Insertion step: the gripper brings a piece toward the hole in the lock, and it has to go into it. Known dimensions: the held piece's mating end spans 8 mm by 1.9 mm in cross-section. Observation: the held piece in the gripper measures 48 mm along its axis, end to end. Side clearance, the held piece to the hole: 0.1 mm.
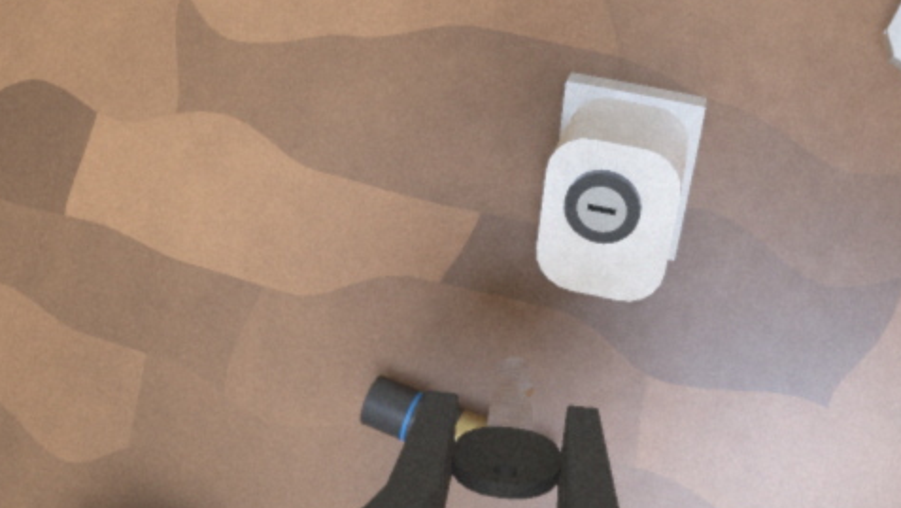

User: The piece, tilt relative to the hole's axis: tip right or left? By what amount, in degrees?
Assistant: 7 degrees left
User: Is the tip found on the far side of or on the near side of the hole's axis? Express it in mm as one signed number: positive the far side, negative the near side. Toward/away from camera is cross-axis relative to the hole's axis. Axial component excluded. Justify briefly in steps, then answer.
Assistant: Tip at (516,362), hole at (601,209)
Gap along the axis ≈ 81.8 mm
Pushed straight in, it lands at (584,192)
Its miss has a component of 9.7 px to the near side
Scale that way ≈ 3.18 px/mm
Offset = 9.7 / 3.18 = 3.1 mm
Answer: -3.1
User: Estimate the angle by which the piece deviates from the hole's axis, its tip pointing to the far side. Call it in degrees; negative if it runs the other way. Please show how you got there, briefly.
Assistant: Tip at (516,362)
30 mm back along its center line: (509,435)
If it were straight, that would be at (478,458)
The difference has a component of 28.1 px to the near side
At about 4.07 px/mm, that's 28.1 / 4.07 = 6.9 mm
Its rear end leans asin(6.9 / 30) = 13° that way, so its tip points to the far side
Answer: 13
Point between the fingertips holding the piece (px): (508,439)
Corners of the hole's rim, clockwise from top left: (587,203), (616,209), (615,215), (586,210)
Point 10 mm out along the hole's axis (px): (596,225)
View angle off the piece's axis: 26 degrees
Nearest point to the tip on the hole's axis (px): (540,383)
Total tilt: 15 degrees
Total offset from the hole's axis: 6.9 mm
